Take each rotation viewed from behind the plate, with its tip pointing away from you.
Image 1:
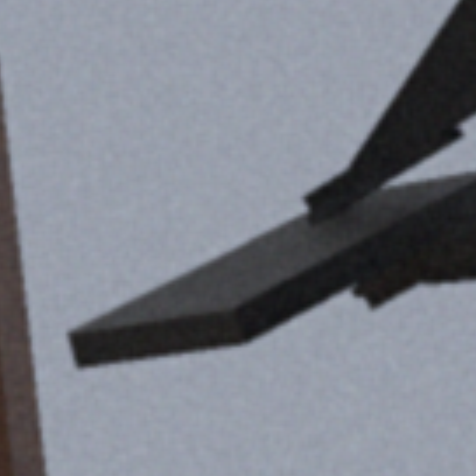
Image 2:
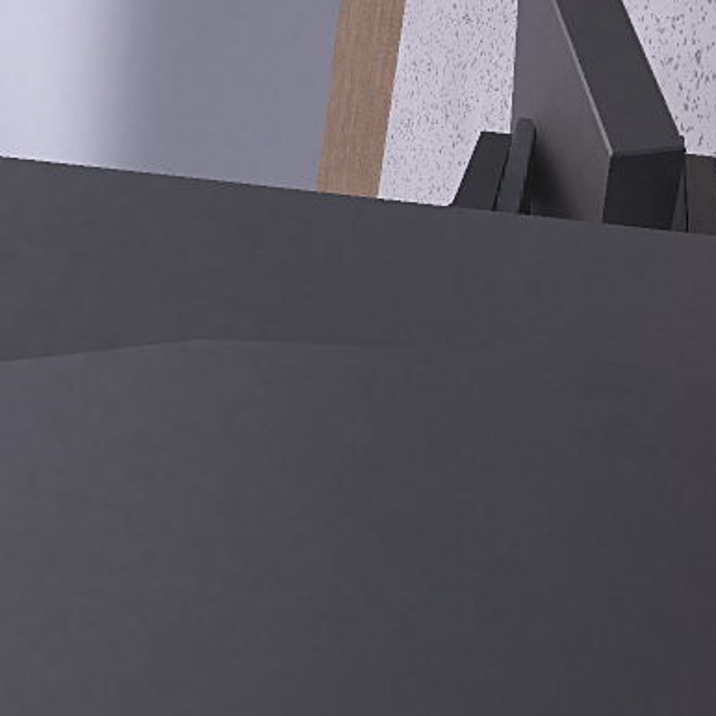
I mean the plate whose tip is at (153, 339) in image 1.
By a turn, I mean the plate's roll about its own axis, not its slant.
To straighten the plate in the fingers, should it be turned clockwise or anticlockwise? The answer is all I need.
clockwise
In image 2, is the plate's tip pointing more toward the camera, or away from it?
away
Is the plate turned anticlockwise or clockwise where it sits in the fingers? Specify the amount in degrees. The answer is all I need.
anticlockwise, 19°
